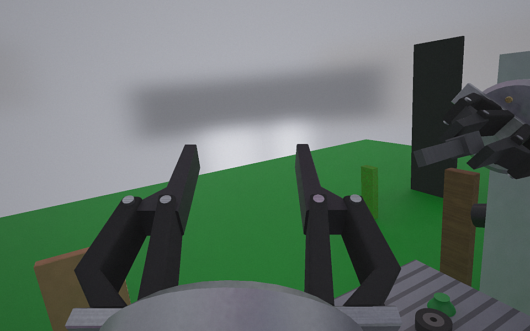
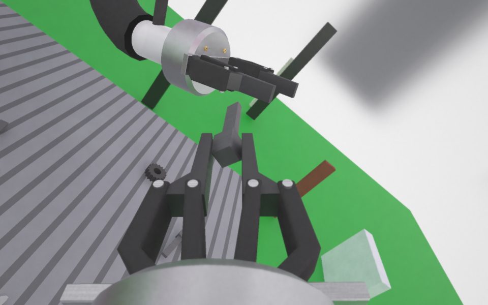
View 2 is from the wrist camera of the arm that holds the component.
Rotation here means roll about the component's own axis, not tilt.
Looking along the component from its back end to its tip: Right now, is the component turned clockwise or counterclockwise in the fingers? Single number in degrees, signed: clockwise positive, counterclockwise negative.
-29
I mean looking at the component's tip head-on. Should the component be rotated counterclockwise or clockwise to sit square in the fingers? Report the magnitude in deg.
29° counterclockwise
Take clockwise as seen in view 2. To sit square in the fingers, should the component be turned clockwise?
Yes
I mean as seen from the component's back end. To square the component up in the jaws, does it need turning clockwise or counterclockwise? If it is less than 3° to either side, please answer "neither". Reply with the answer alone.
Clockwise
